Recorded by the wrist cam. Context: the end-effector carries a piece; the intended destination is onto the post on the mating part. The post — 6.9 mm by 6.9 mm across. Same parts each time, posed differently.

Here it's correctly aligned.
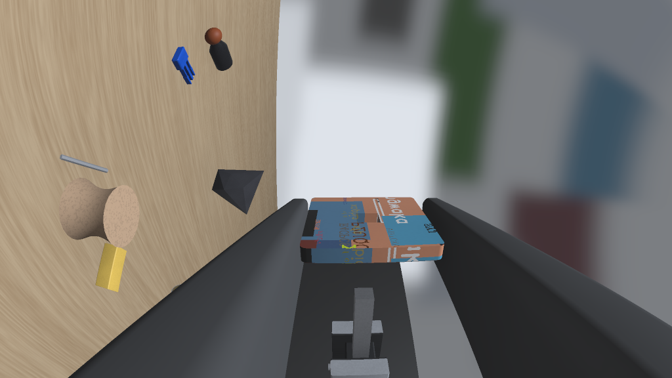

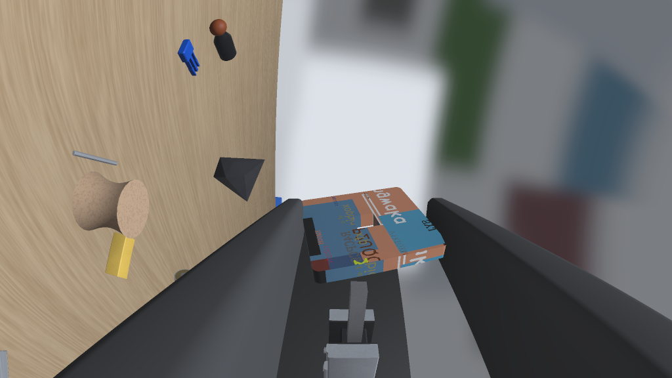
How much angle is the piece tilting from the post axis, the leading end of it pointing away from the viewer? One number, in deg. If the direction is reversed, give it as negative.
+6
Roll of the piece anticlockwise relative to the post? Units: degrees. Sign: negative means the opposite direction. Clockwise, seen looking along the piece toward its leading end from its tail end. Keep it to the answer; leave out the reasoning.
+12
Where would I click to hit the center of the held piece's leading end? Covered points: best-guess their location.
(365, 232)
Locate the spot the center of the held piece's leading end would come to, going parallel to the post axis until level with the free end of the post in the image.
(359, 305)
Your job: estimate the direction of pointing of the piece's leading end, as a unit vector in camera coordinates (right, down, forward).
[0.06, 0.89, 0.45]
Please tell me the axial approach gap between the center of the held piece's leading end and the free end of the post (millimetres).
33.1 mm

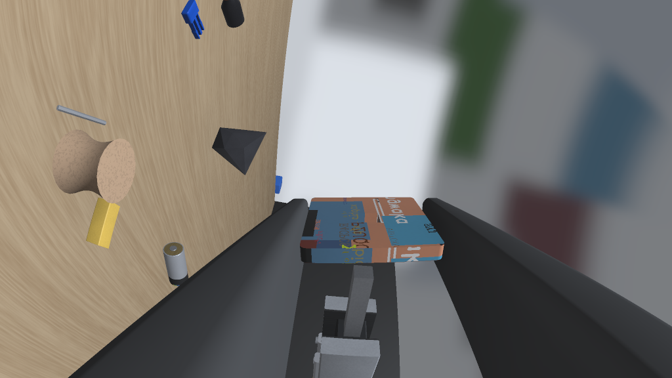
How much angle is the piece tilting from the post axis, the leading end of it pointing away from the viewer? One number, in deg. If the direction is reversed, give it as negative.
-5
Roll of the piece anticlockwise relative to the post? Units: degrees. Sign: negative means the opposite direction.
+1
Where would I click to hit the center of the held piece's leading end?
(367, 231)
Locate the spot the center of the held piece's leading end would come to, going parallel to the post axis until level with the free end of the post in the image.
(360, 269)
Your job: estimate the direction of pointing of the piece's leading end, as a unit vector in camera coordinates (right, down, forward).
[0.01, 0.95, 0.31]
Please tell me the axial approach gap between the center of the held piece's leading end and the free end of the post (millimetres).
16.3 mm

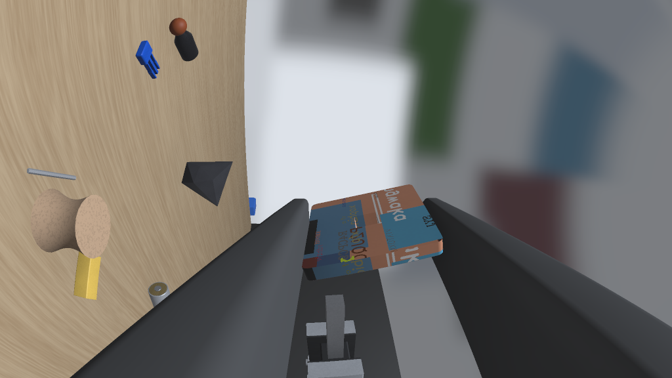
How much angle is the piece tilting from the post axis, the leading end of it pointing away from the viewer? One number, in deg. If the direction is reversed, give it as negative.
+2
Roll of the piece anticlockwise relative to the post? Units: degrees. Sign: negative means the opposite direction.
-6
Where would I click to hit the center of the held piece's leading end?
(368, 232)
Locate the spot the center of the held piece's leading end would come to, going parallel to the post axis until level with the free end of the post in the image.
(363, 298)
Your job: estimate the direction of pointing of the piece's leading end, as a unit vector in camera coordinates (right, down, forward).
[0.23, 0.89, 0.39]
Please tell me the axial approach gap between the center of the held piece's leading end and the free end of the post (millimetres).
30.3 mm

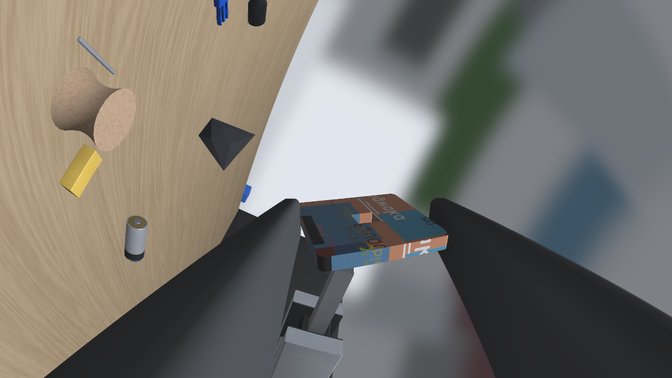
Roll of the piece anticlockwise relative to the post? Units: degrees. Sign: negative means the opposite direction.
+16
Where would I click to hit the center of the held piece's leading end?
(365, 231)
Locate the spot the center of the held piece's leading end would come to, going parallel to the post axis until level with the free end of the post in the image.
(345, 273)
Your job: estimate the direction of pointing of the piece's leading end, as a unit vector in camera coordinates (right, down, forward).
[0.01, 0.95, 0.31]
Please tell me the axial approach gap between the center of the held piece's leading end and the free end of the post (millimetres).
17.8 mm

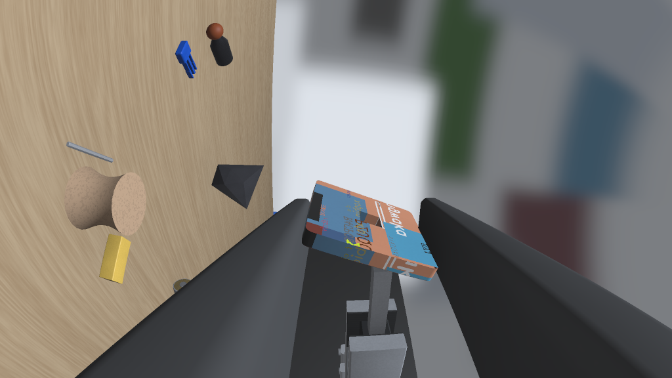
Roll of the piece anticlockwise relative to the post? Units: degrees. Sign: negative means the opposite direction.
-1
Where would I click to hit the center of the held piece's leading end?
(364, 231)
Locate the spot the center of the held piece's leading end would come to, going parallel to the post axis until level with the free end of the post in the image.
(362, 278)
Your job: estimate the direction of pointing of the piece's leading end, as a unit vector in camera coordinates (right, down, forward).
[-0.34, 0.88, 0.33]
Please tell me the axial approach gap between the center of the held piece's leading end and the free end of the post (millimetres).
18.9 mm

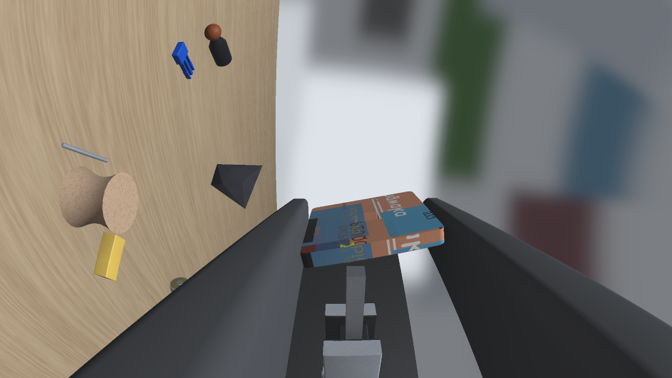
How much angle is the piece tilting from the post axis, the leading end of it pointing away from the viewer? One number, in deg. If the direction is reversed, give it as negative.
-3
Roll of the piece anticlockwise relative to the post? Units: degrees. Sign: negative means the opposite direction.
0
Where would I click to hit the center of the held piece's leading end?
(368, 230)
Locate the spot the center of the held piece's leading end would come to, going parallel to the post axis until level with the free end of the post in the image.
(366, 278)
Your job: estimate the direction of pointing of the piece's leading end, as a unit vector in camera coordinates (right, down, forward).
[0.18, 0.95, 0.24]
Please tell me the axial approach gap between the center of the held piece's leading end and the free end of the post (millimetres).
19.5 mm
